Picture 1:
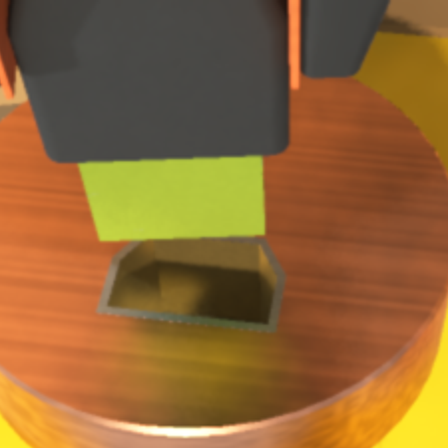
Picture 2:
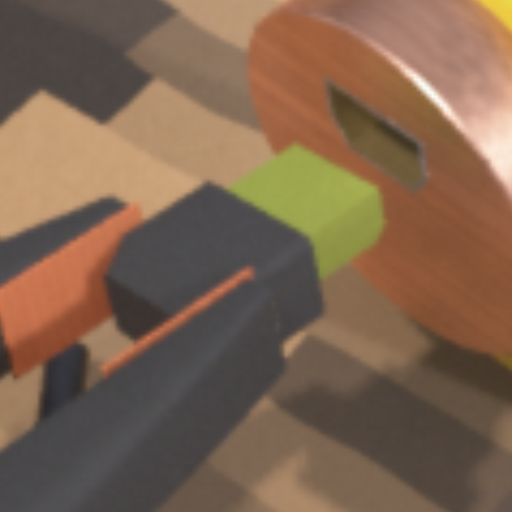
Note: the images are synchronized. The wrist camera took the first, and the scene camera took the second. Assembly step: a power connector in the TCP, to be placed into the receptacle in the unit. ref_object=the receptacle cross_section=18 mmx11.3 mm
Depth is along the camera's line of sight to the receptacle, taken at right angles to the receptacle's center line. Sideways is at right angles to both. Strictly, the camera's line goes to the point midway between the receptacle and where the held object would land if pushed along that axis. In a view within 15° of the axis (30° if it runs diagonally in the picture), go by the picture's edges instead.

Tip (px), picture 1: (182, 198)
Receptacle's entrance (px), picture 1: (196, 276)
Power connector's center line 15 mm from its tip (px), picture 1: (167, 97)
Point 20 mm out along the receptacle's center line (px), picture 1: (181, 137)
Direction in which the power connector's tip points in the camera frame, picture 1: [0.02, 0.39, 0.92]
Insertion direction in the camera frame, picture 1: [0.01, 0.50, 0.87]
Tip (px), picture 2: (342, 195)
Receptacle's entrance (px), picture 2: (376, 139)
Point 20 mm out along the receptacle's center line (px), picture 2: (272, 223)
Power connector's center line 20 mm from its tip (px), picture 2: (233, 268)
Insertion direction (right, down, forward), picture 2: [0.67, -0.54, 0.51]
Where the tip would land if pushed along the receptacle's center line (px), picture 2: (386, 160)
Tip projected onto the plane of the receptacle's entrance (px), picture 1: (189, 252)

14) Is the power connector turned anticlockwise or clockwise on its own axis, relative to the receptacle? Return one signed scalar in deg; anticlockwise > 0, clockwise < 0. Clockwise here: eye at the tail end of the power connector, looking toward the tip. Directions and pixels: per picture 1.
10.1

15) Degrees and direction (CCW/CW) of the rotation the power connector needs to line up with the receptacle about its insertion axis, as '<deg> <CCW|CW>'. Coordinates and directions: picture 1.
10.1 CW

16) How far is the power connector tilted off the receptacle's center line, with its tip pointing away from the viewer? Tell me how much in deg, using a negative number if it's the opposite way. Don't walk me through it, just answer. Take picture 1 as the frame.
7.1

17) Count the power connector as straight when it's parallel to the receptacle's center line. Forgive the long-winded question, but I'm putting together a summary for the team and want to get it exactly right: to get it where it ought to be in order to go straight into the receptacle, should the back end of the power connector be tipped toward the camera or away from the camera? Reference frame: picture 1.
Away

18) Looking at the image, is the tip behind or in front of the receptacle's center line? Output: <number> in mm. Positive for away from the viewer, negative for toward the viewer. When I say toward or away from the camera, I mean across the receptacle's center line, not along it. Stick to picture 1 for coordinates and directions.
4

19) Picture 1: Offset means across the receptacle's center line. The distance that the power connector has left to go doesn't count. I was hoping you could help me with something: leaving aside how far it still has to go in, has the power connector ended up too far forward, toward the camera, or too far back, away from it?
back

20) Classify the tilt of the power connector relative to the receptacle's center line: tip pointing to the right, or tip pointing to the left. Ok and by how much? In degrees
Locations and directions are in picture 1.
1.4° right

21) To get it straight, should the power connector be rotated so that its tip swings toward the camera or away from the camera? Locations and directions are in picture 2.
Toward the camera

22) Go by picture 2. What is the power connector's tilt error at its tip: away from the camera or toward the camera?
The tip is off by 5.6° away from the camera.

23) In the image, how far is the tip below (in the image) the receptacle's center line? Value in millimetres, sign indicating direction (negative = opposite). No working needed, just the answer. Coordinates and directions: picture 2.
3

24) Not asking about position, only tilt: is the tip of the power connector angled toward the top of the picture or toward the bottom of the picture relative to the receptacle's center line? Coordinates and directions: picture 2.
Down

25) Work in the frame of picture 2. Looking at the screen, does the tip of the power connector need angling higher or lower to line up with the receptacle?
Higher
